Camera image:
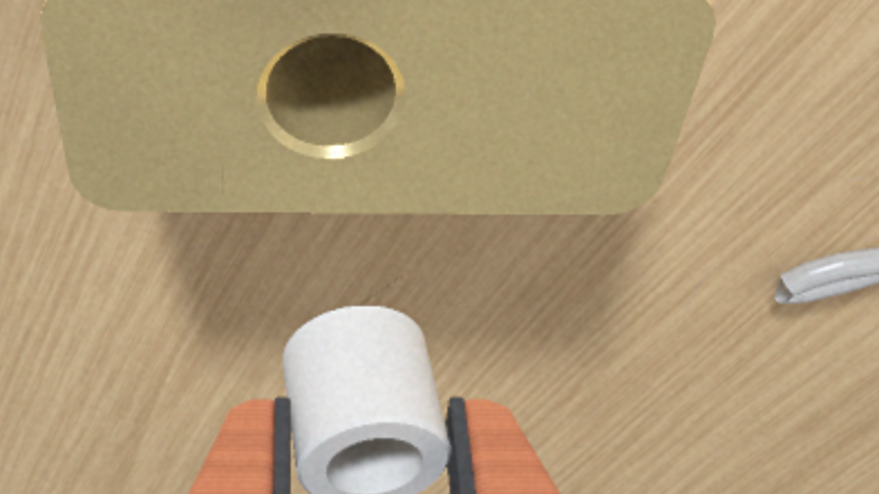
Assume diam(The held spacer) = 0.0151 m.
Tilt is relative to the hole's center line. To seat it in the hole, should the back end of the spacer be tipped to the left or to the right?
left

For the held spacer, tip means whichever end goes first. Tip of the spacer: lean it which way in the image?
Right

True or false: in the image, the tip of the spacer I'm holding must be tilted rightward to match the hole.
True

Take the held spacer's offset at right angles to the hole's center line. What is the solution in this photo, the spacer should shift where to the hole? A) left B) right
A

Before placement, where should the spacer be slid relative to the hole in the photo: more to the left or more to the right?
It should be slid more to the left.
